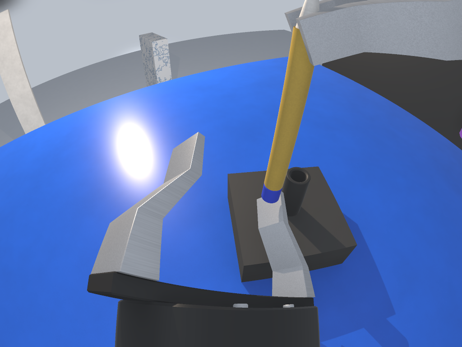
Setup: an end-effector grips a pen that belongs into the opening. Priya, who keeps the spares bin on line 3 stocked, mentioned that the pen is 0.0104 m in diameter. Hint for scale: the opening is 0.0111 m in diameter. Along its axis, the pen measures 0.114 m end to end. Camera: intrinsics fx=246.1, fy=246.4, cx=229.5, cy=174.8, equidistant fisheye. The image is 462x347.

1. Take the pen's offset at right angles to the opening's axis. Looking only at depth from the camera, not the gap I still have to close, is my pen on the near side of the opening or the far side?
It's on the near side.

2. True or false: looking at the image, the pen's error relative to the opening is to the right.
False

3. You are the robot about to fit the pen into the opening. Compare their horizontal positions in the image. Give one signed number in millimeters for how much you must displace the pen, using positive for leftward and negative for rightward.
-13.9 mm

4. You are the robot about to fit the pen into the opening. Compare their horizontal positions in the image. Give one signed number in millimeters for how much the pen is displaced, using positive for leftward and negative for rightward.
+13.9 mm

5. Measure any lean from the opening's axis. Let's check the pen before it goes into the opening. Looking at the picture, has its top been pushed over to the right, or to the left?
Right

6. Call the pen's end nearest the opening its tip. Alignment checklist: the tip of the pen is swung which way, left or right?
left
